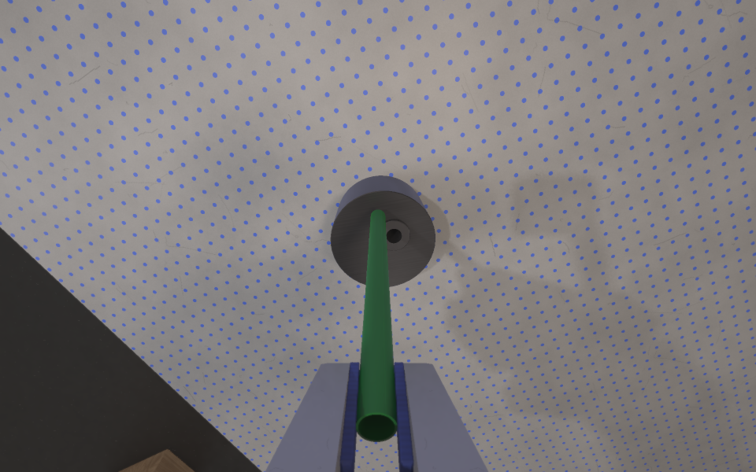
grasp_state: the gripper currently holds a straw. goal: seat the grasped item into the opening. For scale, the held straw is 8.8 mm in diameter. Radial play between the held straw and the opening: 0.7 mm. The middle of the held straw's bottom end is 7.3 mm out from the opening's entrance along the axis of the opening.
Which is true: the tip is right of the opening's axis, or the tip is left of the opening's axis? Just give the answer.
Left

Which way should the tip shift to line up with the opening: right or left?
Right

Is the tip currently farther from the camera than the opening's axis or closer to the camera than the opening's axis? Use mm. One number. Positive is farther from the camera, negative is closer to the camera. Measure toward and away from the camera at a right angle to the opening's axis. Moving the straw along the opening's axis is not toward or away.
-17.0

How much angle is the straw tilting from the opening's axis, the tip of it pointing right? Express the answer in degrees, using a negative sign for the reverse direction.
1

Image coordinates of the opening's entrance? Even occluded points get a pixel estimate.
[394, 236]

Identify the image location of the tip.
[378, 216]

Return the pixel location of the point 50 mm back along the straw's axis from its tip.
[377, 251]

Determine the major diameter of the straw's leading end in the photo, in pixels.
15 px

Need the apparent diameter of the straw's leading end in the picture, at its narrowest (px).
14 px

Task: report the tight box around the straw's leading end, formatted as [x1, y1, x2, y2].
[370, 209, 385, 223]

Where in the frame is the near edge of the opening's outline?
[393, 228]

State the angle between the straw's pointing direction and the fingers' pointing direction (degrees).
1°

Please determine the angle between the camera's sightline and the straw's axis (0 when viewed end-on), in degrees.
19°

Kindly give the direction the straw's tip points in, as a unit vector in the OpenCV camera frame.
[0.01, -0.37, 0.93]

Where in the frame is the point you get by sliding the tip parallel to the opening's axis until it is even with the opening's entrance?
[377, 212]

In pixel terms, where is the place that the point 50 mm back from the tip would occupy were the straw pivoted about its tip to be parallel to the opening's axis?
[380, 251]
